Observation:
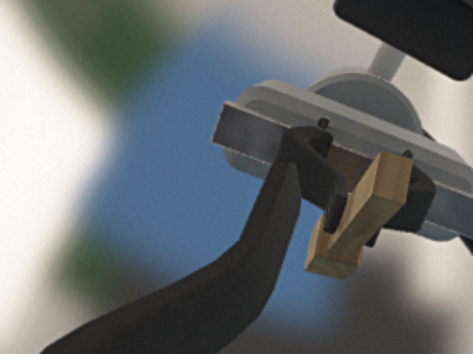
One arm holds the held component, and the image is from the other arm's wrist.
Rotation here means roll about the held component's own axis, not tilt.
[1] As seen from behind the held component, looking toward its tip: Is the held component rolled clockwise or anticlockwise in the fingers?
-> clockwise

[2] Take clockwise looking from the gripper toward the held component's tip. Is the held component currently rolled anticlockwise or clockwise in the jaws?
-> clockwise

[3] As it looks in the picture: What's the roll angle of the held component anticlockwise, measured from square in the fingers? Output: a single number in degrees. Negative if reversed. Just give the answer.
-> 5.4

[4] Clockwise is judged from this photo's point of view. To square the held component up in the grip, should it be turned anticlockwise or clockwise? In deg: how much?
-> 5.4° clockwise
